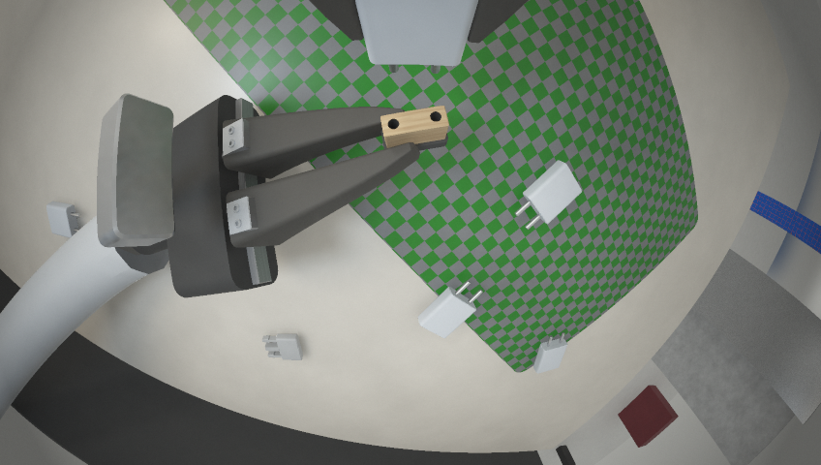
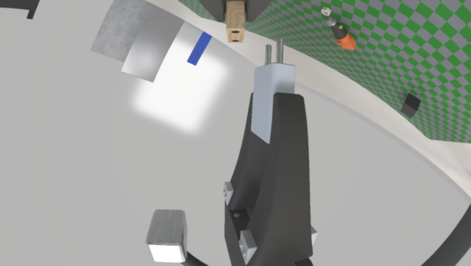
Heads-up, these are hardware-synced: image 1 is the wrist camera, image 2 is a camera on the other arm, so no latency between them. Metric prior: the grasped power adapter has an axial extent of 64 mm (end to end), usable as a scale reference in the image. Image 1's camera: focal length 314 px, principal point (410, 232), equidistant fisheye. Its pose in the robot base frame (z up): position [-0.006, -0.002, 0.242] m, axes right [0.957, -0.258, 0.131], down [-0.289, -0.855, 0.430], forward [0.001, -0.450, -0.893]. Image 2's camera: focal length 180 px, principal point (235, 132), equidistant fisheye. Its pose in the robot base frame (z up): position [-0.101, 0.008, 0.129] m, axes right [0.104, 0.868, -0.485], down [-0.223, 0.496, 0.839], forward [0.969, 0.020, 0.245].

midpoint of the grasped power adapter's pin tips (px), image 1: (414, 69)
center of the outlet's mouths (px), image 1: (414, 120)
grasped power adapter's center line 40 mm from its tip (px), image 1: (415, 17)
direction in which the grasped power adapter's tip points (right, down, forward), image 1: [0.00, 0.00, 1.00]
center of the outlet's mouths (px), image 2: (235, 36)
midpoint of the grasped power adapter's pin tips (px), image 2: (273, 42)
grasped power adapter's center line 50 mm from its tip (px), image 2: (270, 115)
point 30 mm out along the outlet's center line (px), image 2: (235, 82)
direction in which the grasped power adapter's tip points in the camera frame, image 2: [0.05, -0.97, -0.23]
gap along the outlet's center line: 1.2 mm
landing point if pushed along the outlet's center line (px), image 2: (273, 40)
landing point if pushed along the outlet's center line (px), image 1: (414, 71)
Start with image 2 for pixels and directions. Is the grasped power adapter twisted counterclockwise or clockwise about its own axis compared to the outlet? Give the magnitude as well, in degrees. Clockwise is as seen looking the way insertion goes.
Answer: clockwise, 12°
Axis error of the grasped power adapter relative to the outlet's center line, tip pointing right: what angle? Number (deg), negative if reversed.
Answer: 3
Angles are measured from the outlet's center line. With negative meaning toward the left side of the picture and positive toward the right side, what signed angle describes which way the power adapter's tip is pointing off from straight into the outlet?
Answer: +3°
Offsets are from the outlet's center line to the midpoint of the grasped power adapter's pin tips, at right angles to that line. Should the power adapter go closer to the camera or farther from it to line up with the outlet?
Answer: Closer
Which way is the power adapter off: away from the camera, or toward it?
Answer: away
